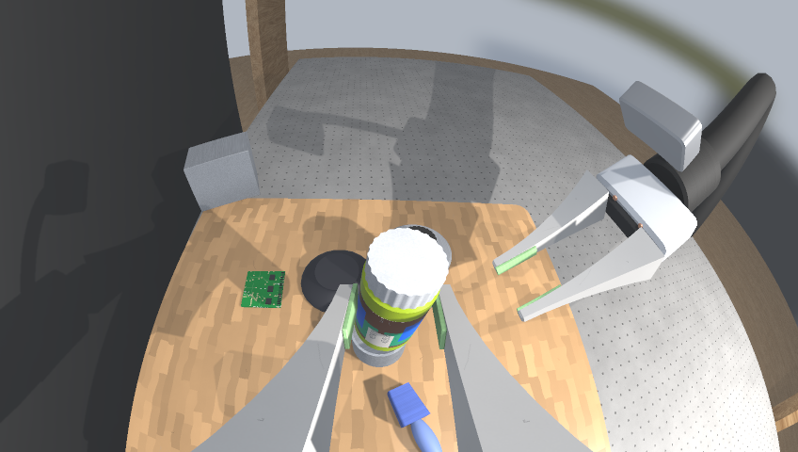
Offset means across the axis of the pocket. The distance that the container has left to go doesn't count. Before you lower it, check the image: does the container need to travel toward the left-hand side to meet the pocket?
Yes

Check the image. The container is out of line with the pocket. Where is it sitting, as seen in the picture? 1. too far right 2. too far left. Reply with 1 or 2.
1

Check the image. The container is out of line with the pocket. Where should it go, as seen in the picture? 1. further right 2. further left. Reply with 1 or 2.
2

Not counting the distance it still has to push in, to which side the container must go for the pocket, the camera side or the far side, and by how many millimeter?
To the far side, 16.9 mm.

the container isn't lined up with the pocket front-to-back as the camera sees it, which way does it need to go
back, away from the camera

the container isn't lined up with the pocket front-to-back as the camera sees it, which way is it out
forward, toward the camera

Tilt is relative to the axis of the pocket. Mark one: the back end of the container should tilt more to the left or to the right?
left

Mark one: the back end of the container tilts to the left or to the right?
right
